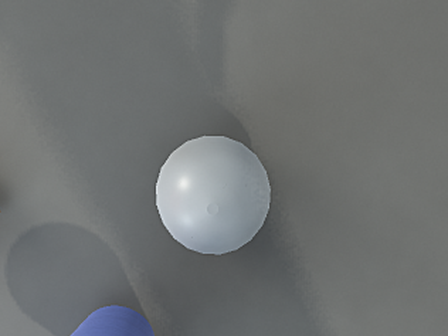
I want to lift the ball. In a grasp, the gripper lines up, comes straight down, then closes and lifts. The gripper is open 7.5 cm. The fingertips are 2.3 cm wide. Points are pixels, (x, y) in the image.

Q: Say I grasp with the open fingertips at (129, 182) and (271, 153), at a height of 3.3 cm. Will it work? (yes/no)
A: yes
